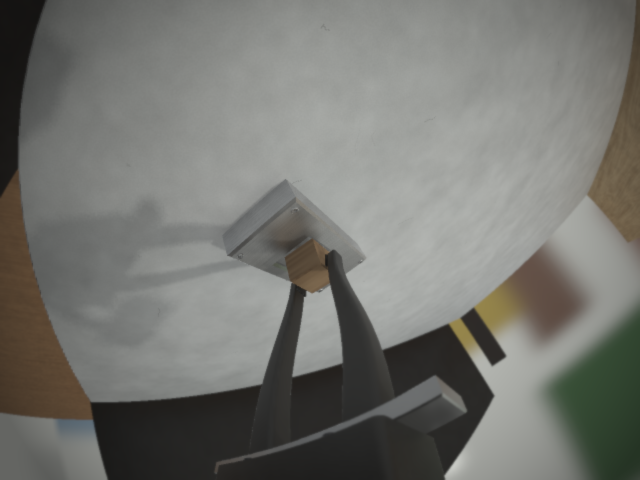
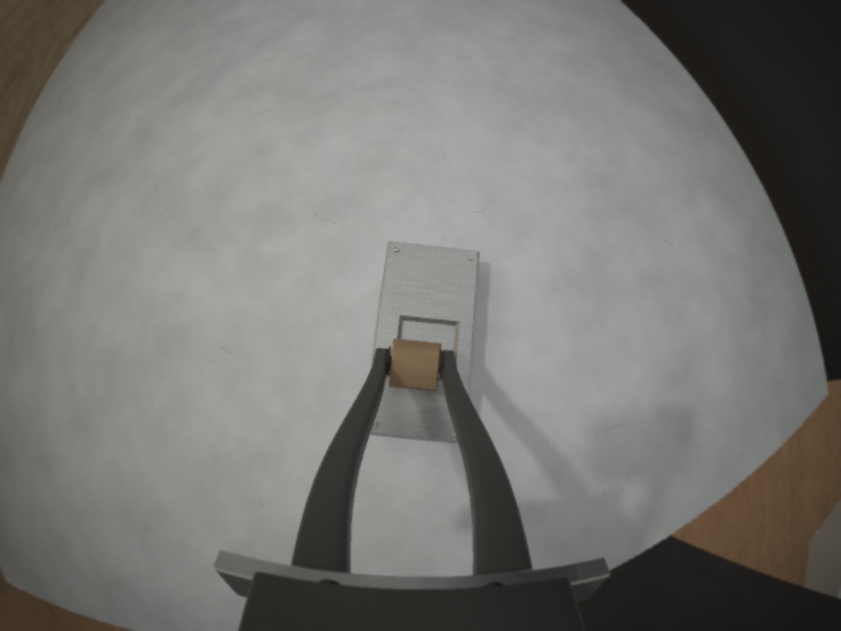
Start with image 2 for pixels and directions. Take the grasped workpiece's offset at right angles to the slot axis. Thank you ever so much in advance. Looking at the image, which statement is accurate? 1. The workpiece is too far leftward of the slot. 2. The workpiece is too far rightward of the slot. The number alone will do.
1
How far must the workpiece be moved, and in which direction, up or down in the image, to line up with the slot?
8.0 mm up
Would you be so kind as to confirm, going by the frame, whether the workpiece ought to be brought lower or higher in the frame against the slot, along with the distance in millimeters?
Higher, 8.0 mm
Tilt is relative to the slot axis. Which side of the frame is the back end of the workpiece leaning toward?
Right
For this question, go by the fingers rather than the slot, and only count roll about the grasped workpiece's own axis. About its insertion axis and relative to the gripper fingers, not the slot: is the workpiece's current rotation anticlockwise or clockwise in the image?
clockwise
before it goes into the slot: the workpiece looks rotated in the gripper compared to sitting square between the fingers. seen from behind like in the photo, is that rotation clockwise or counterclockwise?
clockwise
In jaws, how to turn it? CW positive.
-4°
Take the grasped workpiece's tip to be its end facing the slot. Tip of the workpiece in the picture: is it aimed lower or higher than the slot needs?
higher
